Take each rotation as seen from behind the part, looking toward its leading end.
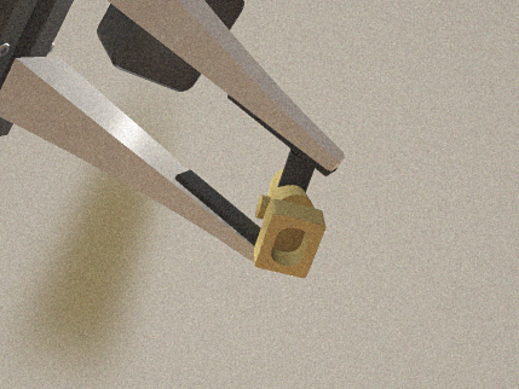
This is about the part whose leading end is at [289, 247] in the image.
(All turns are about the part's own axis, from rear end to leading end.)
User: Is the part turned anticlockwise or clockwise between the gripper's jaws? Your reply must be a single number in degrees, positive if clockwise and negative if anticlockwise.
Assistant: 16
